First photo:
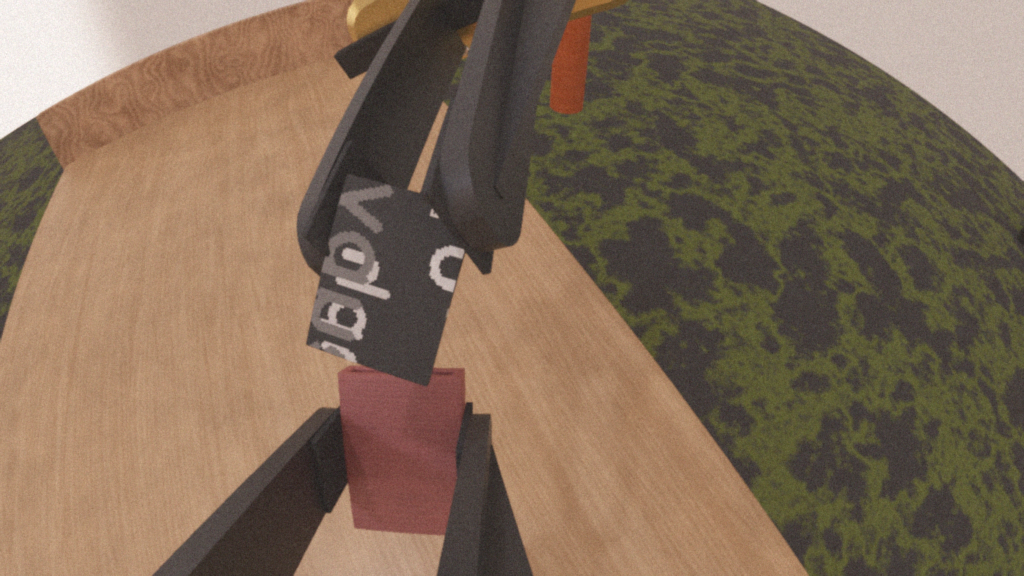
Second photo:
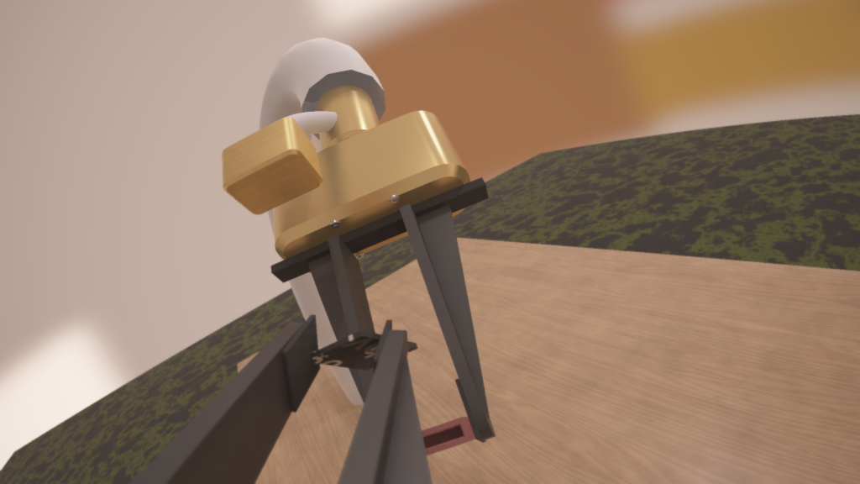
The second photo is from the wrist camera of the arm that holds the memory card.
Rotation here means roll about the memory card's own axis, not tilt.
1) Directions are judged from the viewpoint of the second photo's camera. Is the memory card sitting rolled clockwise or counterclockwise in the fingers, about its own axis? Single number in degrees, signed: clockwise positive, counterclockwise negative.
-21
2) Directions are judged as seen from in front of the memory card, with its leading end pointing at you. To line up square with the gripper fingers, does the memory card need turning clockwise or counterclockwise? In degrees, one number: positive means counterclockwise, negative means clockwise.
21
